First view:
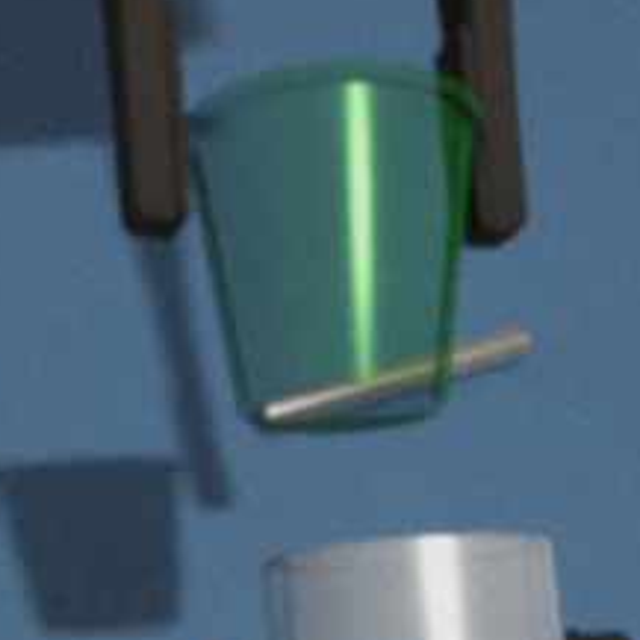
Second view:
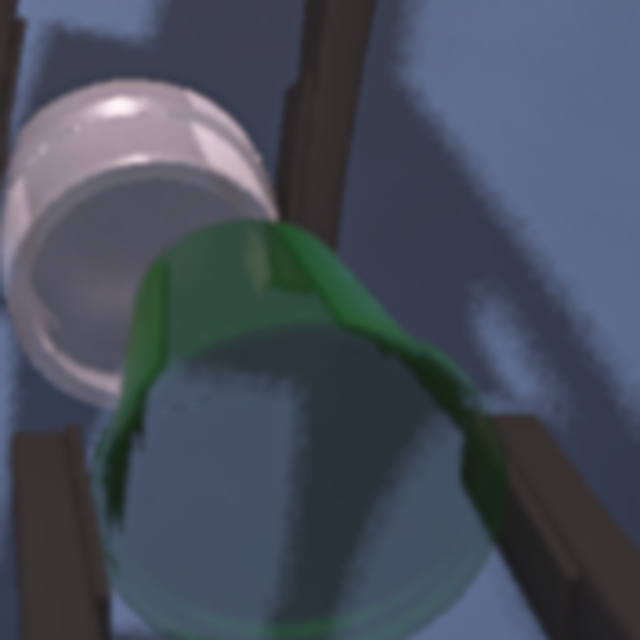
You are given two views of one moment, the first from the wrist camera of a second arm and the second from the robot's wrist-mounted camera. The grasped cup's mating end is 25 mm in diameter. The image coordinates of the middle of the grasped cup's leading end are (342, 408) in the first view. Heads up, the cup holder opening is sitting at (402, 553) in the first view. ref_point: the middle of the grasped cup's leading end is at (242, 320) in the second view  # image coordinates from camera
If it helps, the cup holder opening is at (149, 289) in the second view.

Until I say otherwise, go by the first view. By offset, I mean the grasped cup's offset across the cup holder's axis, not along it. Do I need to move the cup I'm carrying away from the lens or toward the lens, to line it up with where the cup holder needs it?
I need to move it away from the lens.
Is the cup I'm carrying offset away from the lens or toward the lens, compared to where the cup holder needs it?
It's offset toward the lens.
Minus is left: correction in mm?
5.6 mm
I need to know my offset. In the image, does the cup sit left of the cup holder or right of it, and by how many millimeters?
Left of it, 5.6 mm
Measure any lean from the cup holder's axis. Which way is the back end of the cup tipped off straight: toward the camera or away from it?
The back end is tipped away from the camera.
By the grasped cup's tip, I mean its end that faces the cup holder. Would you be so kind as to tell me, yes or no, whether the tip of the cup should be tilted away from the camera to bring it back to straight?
Yes
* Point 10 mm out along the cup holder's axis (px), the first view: (395, 472)
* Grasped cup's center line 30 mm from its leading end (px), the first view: (328, 176)
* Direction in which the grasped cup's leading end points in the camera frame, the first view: [0.02, 0.97, -0.24]
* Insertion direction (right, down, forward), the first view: [0.05, 0.98, -0.20]
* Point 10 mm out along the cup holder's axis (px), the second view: (161, 327)
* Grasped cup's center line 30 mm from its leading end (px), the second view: (288, 472)
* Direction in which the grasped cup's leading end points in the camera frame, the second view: [0.00, -0.38, 0.92]
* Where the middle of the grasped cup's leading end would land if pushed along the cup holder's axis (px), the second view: (216, 255)
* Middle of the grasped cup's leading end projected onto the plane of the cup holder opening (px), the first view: (354, 550)
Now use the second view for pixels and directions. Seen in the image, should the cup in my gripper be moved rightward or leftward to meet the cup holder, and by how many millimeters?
Leftward, 8.9 mm
